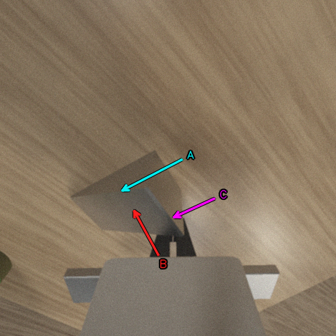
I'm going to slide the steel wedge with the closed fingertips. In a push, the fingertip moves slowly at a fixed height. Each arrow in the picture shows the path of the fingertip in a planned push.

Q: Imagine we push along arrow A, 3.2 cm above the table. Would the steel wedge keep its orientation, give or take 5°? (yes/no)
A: no

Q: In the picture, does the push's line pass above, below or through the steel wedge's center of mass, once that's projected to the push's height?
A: Above it

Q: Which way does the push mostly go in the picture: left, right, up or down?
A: left

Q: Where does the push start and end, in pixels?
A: From (181, 159) to (122, 190)
